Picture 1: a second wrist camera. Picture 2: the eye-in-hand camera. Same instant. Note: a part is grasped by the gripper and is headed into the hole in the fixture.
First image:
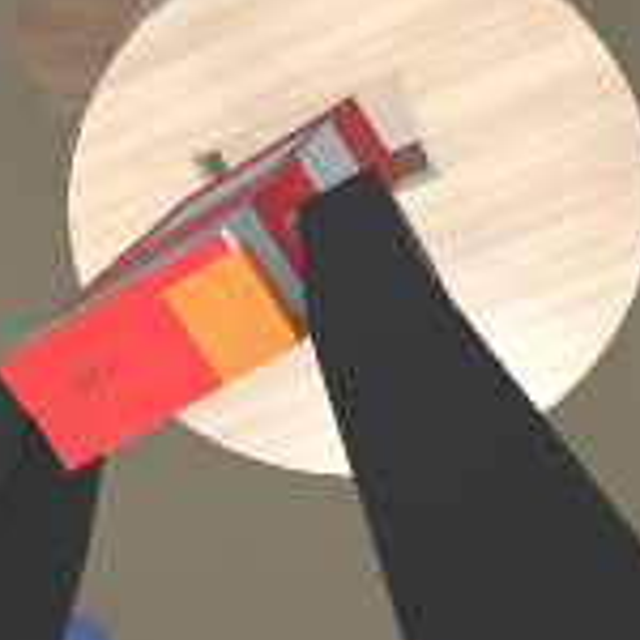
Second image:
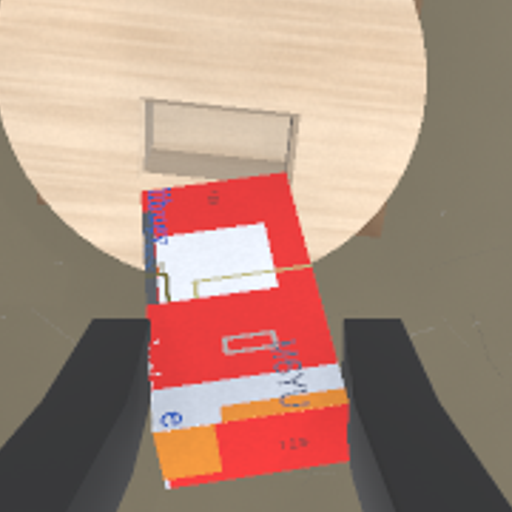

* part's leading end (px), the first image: [291, 187]
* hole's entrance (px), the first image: [316, 164]
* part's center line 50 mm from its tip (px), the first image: [161, 334]
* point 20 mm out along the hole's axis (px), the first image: [318, 218]
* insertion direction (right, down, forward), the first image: [0.03, -0.41, 0.91]
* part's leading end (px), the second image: [217, 209]
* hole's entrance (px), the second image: [216, 147]
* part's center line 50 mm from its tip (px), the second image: [250, 419]
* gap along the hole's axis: 18.1 mm
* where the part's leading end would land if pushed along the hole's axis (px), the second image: [224, 170]
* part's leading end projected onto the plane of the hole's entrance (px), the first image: [292, 140]
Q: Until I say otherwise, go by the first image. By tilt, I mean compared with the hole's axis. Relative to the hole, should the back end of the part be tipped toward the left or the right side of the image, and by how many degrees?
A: Toward the right side, 12 degrees
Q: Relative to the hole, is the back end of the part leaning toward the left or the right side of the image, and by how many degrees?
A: Toward the left side, 12 degrees
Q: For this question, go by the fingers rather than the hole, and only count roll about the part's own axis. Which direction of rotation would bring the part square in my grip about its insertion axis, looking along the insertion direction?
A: Clockwise
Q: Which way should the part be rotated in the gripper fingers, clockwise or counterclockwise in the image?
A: Clockwise
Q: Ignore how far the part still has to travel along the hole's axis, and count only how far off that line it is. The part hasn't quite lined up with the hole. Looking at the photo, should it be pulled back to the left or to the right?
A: It should be pulled back to the right.
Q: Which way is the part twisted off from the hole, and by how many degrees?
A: Counterclockwise, 10°
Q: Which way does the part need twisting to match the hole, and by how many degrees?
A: Clockwise, 10°
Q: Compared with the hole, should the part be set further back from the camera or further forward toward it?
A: Further back
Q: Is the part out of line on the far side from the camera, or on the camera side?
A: On the camera side, 3.3 mm.
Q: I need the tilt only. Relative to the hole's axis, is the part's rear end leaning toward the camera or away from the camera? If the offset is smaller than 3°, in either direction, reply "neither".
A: toward
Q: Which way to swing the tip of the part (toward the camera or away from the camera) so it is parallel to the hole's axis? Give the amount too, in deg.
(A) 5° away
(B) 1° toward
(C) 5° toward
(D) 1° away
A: C
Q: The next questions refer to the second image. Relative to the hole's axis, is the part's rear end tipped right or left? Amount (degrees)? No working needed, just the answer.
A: right, 10°
